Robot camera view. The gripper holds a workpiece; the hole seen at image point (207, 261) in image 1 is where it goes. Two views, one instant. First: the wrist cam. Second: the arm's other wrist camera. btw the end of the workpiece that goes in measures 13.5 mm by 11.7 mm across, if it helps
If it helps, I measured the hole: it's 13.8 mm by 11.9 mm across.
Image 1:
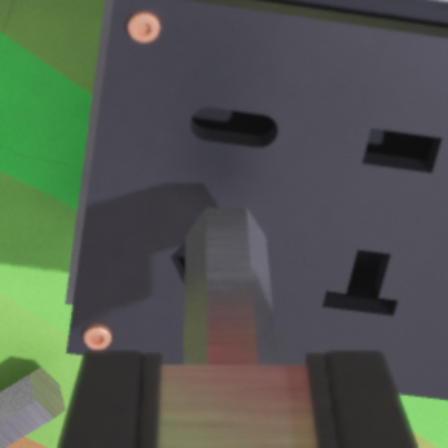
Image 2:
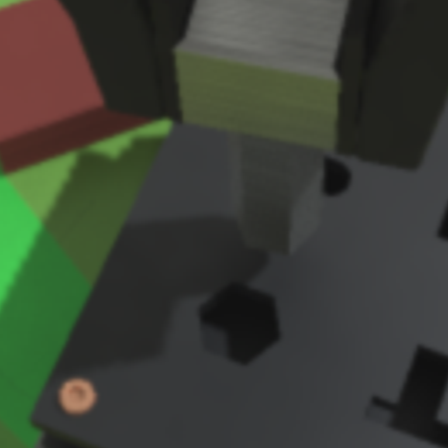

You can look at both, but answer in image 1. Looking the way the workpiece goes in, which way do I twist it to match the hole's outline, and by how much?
Clockwise, 9°
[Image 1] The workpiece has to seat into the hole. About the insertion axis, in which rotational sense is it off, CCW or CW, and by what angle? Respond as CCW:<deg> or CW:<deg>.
CCW:9
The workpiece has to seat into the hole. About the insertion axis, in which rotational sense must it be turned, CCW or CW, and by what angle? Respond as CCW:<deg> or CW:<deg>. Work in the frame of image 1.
CW:9
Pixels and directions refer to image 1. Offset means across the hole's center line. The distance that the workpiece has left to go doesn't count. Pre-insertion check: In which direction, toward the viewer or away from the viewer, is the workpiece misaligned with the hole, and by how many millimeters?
Toward the viewer, 13.4 mm
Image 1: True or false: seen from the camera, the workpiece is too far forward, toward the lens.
True
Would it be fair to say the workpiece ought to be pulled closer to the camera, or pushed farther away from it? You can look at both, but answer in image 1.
pushed
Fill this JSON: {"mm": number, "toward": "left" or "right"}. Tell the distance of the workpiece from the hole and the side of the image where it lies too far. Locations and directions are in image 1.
{"mm": 3.2, "toward": "right"}
